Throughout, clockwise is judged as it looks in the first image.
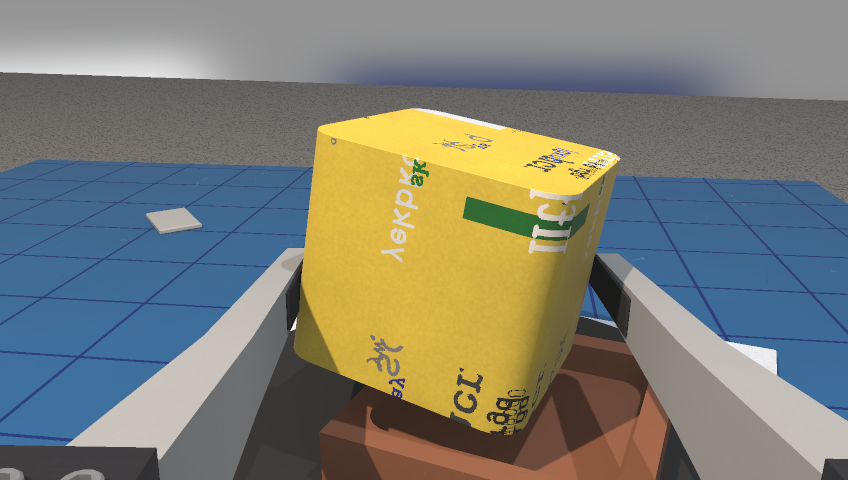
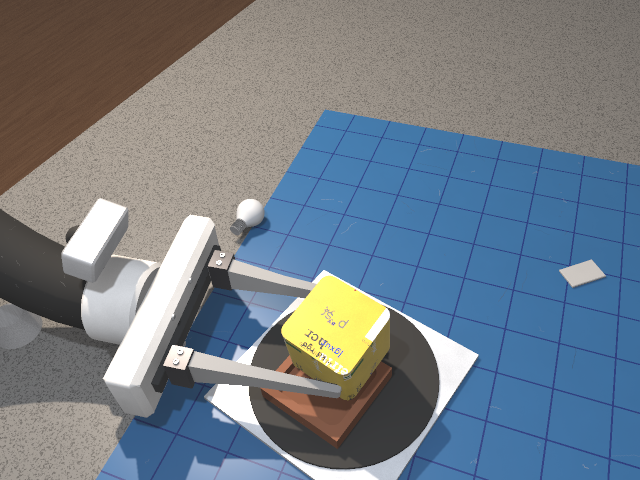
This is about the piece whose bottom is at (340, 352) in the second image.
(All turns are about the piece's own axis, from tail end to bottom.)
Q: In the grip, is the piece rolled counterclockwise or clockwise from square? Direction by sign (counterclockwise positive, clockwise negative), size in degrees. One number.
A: -24
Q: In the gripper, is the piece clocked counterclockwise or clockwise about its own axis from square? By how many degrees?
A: 24° clockwise
